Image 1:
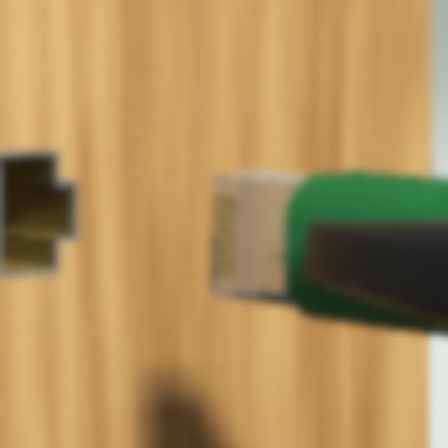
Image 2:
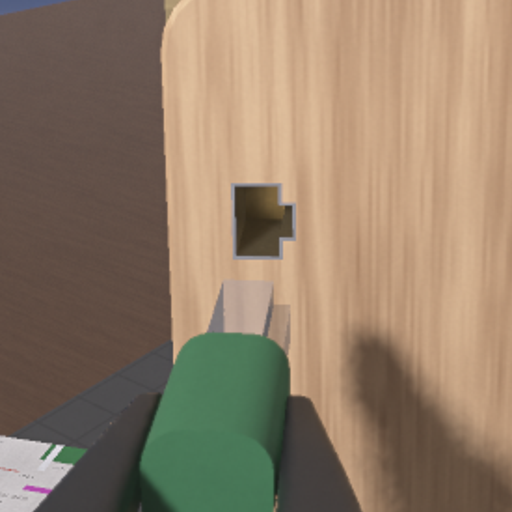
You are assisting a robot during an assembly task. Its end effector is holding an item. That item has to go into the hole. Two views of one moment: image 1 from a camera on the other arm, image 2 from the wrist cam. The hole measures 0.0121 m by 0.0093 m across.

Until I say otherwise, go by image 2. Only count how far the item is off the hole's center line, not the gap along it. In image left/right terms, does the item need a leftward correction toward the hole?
Yes
